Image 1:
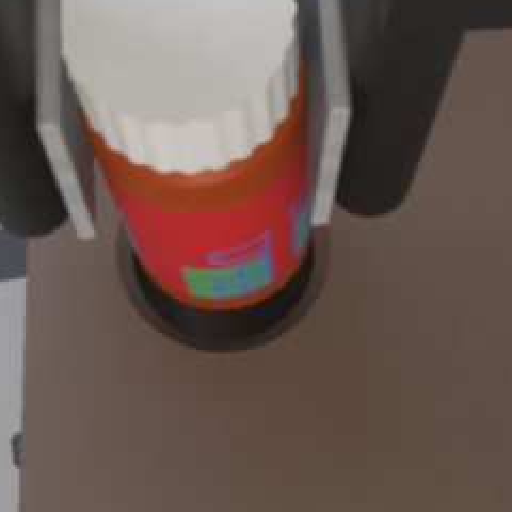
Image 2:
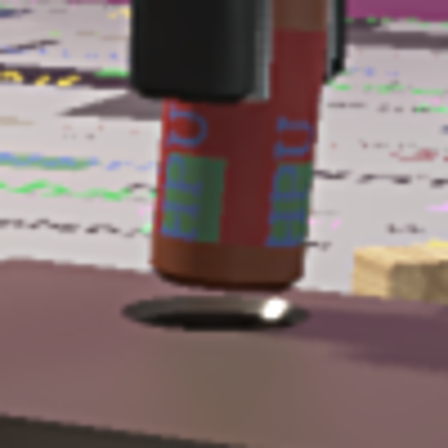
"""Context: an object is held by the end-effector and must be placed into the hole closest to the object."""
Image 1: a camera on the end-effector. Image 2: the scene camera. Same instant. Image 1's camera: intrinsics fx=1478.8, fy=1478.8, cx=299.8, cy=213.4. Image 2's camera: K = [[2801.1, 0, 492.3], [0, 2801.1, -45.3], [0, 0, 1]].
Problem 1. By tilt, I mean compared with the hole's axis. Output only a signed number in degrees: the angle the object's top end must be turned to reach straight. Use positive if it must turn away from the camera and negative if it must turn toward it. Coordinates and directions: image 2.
-2
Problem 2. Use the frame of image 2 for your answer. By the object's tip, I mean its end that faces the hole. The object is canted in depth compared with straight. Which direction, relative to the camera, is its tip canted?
Toward the camera
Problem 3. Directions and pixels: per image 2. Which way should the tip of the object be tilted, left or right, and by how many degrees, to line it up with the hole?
Right, 3 degrees
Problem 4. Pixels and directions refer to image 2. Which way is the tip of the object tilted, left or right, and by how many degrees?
Left, 3 degrees
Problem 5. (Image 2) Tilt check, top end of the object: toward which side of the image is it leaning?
Right
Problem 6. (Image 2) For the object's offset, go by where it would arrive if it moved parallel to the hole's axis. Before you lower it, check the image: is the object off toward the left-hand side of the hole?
No
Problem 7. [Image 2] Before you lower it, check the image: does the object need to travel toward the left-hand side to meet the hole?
Yes
